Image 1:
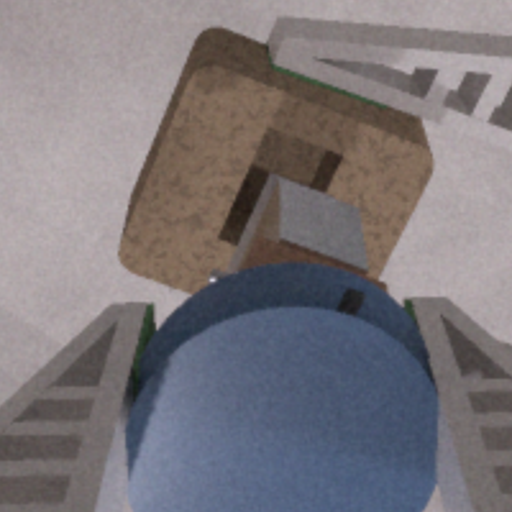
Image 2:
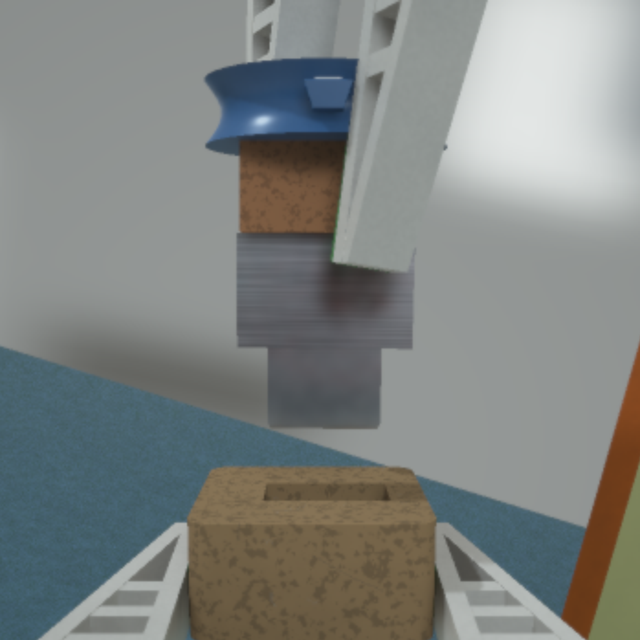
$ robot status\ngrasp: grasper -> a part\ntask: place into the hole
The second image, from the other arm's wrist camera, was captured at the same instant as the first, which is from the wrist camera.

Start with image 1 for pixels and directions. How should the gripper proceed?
It's lined up and straight, so slide it straight in.
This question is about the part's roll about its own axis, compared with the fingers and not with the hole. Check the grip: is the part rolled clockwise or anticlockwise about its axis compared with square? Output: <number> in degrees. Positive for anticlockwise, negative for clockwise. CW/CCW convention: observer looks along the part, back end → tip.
-23.9
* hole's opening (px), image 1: [279, 197]
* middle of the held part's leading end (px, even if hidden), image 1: [278, 234]
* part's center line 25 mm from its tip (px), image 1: [280, 320]
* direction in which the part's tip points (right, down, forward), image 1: [-0.01, -0.41, 0.91]
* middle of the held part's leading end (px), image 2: [323, 423]
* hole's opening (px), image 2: [326, 491]
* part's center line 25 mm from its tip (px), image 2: [324, 272]
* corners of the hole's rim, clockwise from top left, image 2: [266, 482], [384, 482], [390, 500], [263, 500]
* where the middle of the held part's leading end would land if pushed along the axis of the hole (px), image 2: [323, 491]
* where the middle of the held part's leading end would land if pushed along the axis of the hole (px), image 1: [277, 200]
